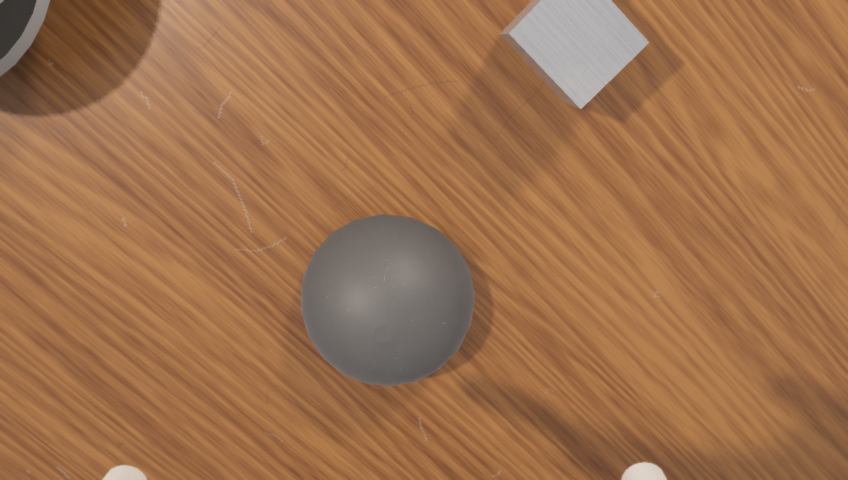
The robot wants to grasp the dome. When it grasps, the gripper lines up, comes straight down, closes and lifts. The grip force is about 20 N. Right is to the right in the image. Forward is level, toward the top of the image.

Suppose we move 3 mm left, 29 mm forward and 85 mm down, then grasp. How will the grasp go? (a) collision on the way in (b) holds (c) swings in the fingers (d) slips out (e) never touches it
e
